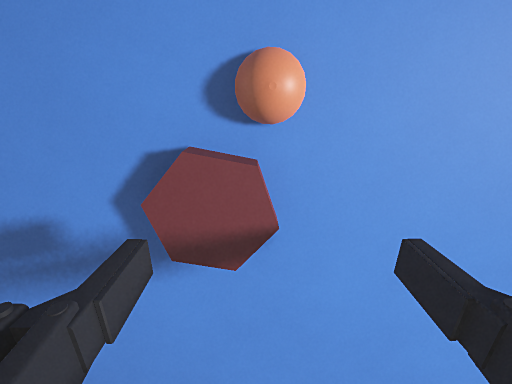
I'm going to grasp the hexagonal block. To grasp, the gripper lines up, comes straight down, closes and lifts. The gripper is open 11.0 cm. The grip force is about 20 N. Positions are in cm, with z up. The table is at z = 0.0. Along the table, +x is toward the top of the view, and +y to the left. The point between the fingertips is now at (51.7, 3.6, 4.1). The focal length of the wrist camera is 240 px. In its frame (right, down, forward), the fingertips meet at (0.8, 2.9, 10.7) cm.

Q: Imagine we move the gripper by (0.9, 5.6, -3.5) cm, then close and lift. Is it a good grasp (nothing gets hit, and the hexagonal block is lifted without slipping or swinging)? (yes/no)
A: no

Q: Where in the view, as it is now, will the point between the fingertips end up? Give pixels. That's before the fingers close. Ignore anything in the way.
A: (171, 206)

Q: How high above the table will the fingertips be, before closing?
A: 0.7 cm
